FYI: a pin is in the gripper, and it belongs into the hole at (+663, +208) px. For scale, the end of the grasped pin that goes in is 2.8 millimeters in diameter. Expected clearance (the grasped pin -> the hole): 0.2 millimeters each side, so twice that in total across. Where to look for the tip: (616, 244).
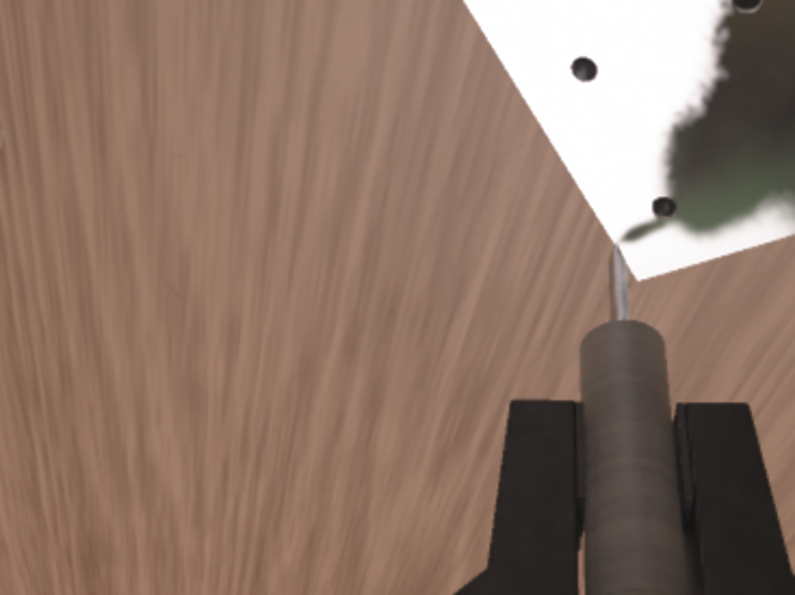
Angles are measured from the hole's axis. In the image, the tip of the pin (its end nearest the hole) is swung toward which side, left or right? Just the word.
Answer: left
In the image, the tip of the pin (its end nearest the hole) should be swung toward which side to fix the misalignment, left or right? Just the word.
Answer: right
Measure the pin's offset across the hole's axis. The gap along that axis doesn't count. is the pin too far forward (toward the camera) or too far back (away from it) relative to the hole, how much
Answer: too far back, 8.6 mm
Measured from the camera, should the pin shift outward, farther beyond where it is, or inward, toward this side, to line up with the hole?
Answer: Inward
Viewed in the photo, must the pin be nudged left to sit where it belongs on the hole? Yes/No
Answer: No
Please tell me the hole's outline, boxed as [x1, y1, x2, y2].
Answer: [652, 198, 675, 217]
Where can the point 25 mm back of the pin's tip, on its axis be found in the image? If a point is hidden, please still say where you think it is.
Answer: (623, 370)
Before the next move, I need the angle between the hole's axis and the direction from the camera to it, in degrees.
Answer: 37.7
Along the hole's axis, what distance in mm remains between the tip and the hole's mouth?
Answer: 0.2 mm
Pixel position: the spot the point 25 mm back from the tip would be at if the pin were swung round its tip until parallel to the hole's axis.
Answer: (568, 363)
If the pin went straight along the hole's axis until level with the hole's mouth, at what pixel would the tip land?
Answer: (616, 243)
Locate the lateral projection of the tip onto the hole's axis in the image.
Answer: (663, 208)
